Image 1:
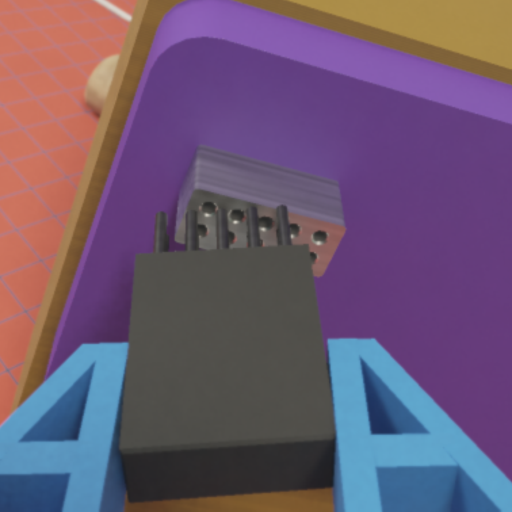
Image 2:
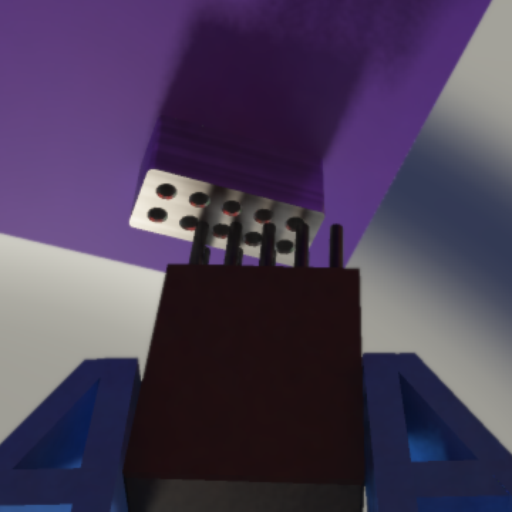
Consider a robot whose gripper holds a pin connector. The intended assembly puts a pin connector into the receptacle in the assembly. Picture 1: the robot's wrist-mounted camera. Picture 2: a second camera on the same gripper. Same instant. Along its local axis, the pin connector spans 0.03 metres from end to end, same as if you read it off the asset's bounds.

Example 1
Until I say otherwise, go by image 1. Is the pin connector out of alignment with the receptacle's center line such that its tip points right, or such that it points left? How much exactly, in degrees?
left, 2.5°

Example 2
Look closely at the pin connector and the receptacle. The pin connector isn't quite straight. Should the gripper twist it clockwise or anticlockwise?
clockwise
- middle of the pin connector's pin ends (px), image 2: [269, 239]
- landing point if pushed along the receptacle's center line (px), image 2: [269, 235]

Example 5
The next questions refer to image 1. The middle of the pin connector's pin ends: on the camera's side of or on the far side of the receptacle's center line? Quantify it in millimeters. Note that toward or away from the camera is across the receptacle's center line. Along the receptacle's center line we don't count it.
camera's side, 2.2 mm
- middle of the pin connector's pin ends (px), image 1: [222, 223]
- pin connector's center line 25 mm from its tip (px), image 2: [249, 452]
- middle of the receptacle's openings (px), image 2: [226, 219]
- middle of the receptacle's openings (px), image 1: [260, 234]
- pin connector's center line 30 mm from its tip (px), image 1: [230, 470]
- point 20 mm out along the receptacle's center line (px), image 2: [213, 387]
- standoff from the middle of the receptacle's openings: 0.6 mm

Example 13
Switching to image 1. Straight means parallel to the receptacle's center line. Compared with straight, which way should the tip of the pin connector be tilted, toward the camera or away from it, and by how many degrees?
Away from the camera, 3.2°

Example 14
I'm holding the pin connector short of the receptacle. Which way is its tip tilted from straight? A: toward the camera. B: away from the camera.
A
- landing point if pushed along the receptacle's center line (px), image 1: [222, 219]

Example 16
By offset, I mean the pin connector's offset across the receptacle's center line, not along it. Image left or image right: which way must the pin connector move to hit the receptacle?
Image right

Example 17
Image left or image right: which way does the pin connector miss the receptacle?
Image left
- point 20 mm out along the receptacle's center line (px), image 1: [263, 373]

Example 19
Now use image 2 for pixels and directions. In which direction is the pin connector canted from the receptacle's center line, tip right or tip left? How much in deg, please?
right, 2.7°

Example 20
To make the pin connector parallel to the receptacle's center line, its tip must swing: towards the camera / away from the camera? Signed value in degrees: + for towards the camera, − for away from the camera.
3.1

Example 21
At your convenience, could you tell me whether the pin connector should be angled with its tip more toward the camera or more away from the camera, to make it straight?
Toward

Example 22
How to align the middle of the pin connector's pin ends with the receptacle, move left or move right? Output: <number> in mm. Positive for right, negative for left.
-4.6

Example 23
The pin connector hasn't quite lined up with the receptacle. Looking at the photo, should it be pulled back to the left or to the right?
It should be pulled back to the left.
